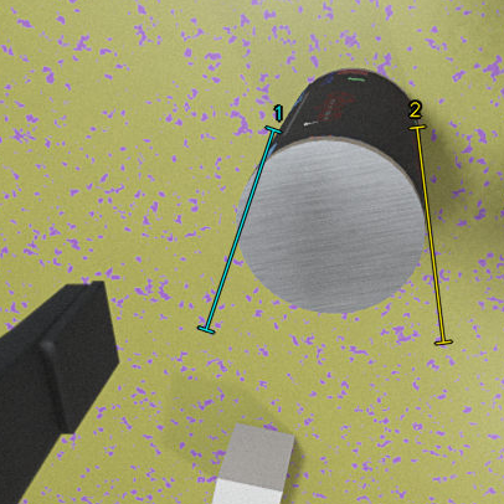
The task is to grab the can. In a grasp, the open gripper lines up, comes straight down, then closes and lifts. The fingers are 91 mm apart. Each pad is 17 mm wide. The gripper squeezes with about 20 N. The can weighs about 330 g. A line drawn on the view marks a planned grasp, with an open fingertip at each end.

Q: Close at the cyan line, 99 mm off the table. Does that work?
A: No
